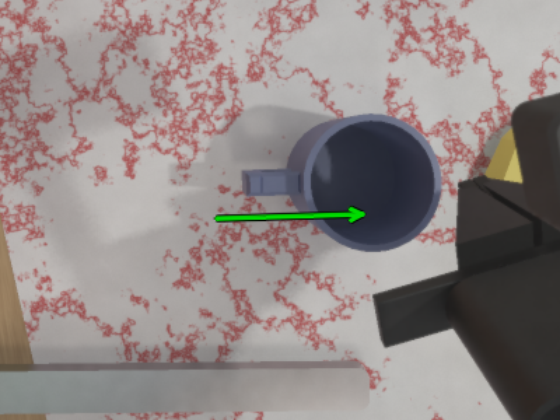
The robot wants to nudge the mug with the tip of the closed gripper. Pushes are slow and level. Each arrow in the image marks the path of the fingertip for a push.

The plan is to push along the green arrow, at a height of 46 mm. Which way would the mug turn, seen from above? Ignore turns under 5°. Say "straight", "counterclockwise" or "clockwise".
counterclockwise
